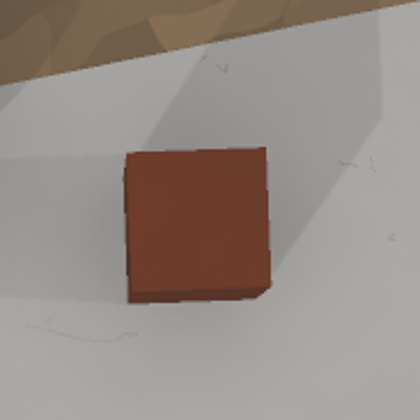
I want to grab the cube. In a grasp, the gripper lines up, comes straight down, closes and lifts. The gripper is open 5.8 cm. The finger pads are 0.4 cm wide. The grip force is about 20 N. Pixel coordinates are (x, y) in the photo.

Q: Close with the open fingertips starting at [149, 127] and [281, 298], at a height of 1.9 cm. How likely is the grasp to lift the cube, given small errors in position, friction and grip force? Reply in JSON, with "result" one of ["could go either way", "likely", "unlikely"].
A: {"result": "could go either way"}
